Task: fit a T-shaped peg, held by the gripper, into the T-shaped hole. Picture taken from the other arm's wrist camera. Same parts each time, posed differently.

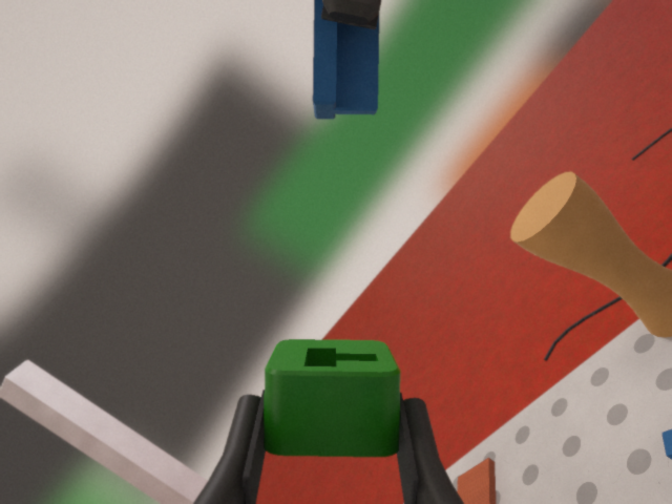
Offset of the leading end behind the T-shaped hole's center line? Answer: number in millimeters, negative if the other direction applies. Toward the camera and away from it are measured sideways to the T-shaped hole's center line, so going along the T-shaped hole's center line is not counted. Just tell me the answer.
0.0
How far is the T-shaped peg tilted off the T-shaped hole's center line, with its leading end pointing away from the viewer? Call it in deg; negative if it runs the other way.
0
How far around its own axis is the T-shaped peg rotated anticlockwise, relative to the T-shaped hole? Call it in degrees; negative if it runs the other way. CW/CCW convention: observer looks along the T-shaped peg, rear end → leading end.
0
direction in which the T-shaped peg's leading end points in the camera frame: [-0.01, 1.00, 0.02]

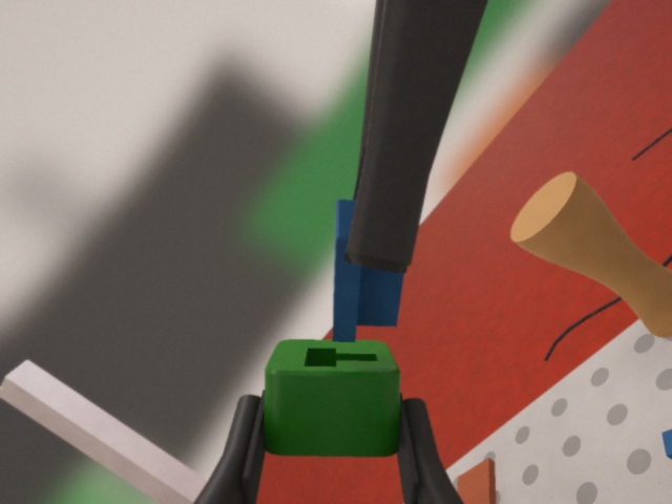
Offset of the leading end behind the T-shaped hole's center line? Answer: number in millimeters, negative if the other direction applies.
-0.1
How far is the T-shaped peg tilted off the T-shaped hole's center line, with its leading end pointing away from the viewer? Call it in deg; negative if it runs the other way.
34
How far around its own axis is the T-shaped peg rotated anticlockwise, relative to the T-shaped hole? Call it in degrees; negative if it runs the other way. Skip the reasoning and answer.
0
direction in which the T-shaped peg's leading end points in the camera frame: [-0.02, 0.81, 0.58]

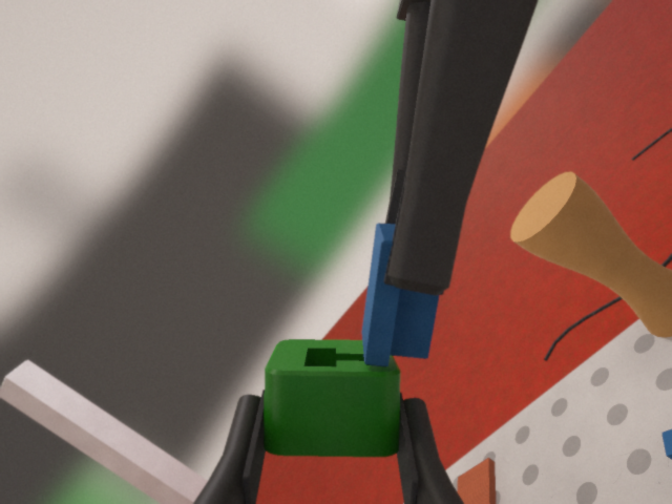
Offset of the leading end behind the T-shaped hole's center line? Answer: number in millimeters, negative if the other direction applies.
-0.9
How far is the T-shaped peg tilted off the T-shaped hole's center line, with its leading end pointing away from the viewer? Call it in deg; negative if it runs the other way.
16
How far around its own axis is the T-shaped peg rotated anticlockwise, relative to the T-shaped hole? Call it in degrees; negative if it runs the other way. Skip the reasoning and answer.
0
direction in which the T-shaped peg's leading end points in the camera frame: [-0.10, 0.95, 0.30]

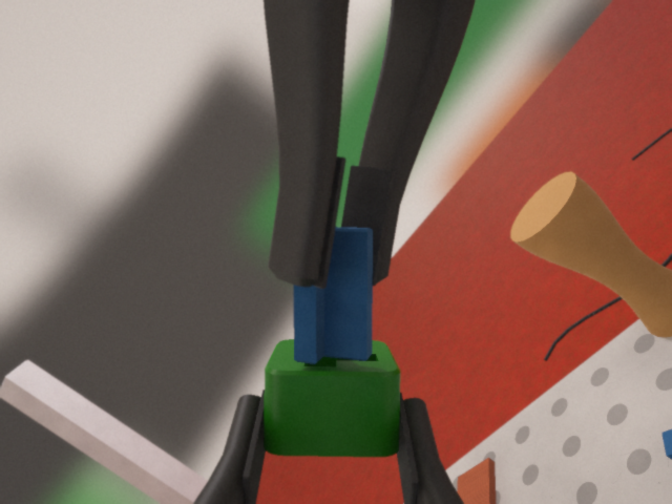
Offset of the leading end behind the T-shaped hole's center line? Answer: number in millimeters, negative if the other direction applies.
-5.6
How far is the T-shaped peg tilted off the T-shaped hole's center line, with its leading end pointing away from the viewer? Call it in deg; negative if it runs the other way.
5
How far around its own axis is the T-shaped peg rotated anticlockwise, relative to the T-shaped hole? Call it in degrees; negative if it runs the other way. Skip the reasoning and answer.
-19
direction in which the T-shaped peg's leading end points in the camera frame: [0.00, 0.99, 0.11]

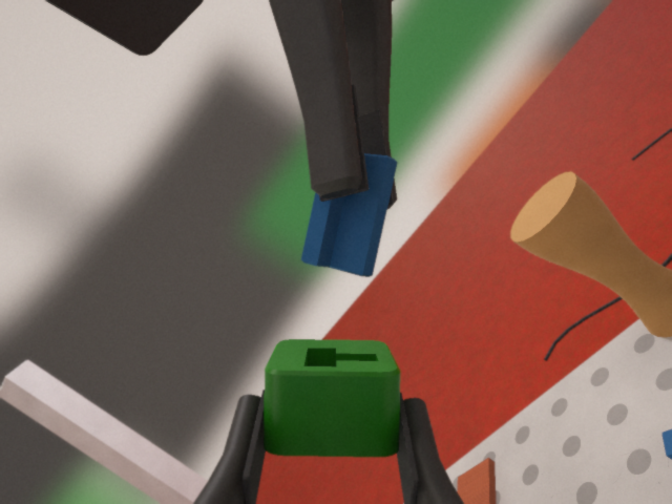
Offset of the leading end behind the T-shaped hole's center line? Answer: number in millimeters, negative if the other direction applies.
4.3
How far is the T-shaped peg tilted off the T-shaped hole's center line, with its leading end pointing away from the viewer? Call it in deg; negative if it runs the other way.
0
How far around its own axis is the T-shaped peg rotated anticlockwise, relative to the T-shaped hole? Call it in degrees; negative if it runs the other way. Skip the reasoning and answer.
-36
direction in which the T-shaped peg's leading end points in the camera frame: [-0.21, 0.98, 0.03]

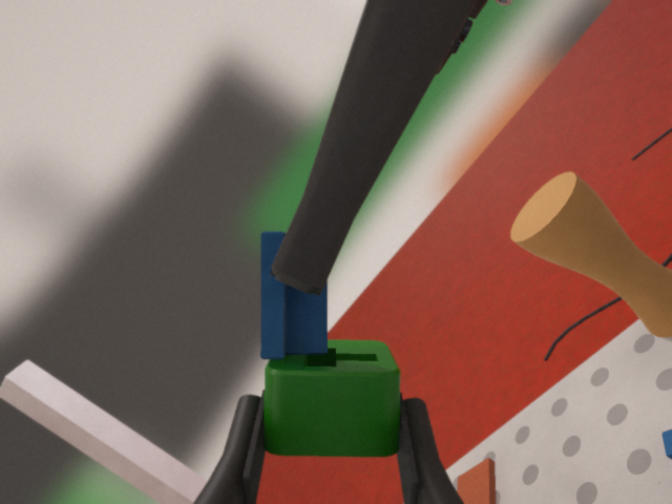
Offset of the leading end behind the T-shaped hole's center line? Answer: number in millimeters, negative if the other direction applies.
0.8
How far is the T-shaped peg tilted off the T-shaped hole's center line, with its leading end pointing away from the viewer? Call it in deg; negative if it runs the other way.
-2
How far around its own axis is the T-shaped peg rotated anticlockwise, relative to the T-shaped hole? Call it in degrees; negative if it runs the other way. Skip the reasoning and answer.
0
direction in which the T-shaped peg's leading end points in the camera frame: [0.00, 1.00, -0.02]

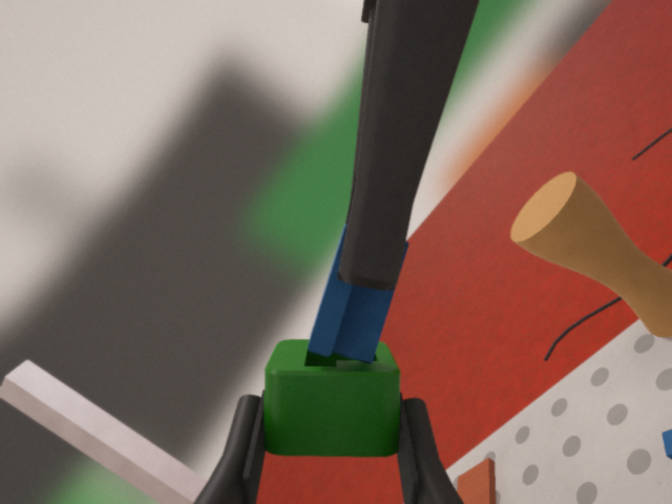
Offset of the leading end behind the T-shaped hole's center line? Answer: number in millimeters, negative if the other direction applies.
-4.7
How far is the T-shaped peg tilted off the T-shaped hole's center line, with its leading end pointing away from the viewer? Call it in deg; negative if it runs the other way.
-1
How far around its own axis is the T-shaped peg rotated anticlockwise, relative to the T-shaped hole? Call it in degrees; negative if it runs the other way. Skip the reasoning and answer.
0
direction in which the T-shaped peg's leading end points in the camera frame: [-0.30, 0.96, 0.01]
